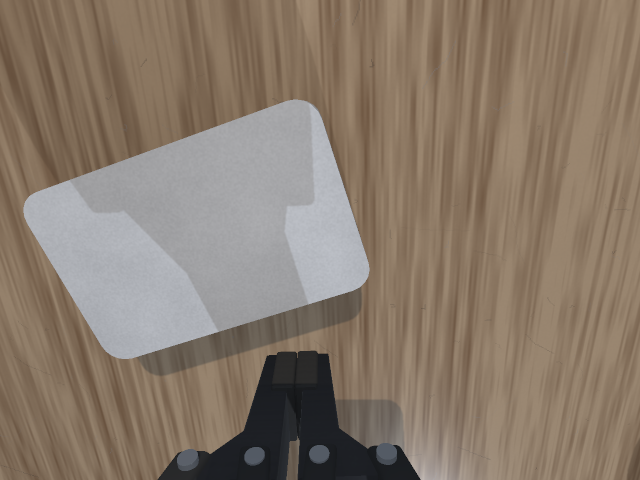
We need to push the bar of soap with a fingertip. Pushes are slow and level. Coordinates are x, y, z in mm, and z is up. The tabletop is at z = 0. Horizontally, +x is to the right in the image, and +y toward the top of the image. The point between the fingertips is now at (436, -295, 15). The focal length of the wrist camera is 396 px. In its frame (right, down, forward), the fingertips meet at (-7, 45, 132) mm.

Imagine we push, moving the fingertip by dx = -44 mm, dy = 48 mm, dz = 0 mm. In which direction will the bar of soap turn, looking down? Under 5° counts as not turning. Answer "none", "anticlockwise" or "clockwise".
clockwise

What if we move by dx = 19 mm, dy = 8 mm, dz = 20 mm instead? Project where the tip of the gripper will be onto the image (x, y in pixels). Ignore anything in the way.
(363, 400)

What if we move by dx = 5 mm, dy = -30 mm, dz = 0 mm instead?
(314, 446)

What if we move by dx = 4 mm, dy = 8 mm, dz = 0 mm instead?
(310, 357)
